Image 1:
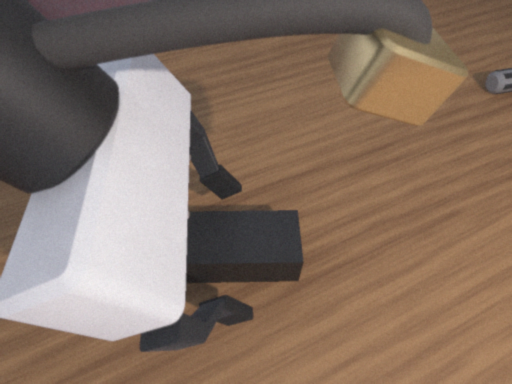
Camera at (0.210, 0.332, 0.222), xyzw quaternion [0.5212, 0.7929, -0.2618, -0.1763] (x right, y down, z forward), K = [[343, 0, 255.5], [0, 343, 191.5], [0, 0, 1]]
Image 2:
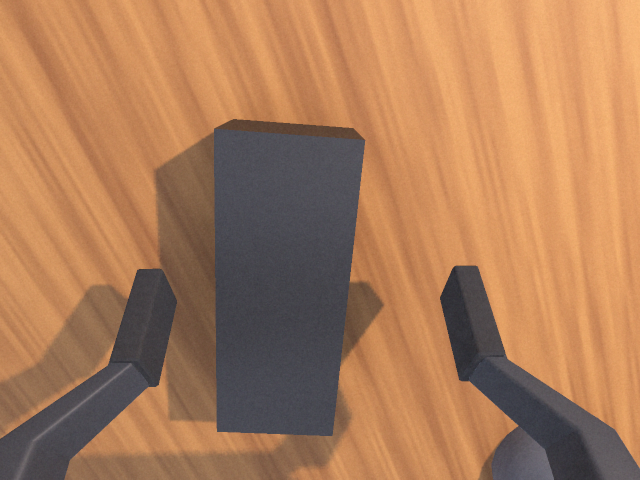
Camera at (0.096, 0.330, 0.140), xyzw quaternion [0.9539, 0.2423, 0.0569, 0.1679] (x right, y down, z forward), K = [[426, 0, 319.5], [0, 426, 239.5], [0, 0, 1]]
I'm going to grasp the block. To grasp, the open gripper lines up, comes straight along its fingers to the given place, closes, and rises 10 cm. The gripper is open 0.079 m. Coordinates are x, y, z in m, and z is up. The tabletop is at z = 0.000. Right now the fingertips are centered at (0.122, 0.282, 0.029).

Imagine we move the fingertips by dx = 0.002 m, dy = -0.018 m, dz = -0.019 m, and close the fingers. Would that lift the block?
Yes.
